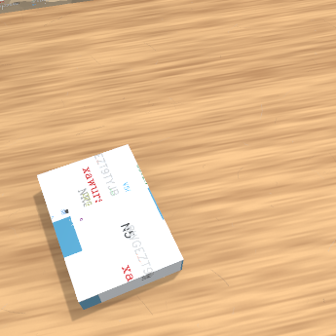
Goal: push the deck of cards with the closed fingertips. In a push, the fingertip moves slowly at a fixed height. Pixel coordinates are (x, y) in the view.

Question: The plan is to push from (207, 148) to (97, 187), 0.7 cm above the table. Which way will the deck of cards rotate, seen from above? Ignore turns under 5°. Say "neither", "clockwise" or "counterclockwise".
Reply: counterclockwise

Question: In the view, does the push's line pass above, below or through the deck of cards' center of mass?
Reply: Above it

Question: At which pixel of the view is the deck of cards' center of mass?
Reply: (107, 221)

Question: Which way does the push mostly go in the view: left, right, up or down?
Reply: left
